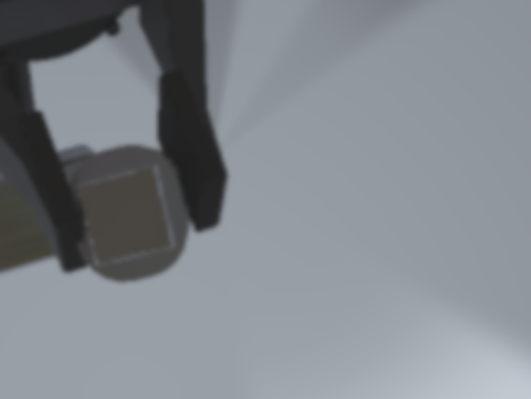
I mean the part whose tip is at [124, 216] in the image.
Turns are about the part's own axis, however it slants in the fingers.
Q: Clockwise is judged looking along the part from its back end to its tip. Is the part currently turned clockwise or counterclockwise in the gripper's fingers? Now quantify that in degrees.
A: Counterclockwise, 2°
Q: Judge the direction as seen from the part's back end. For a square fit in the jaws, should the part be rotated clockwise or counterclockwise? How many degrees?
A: Clockwise, 2°
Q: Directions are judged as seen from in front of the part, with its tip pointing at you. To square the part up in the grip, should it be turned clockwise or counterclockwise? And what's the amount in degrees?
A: Counterclockwise, 2°
